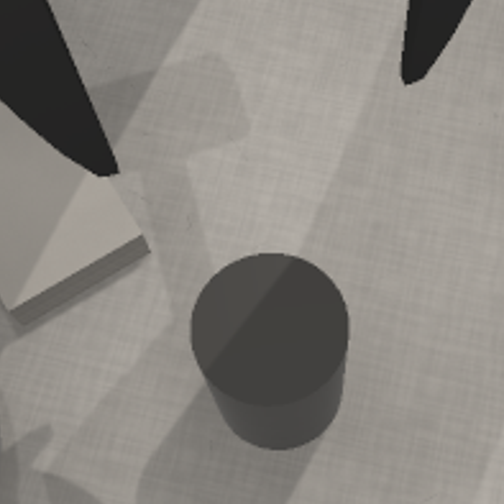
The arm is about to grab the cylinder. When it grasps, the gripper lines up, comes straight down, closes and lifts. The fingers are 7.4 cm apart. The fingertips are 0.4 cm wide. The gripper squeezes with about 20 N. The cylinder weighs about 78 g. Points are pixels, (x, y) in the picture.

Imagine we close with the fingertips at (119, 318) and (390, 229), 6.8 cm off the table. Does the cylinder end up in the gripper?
No
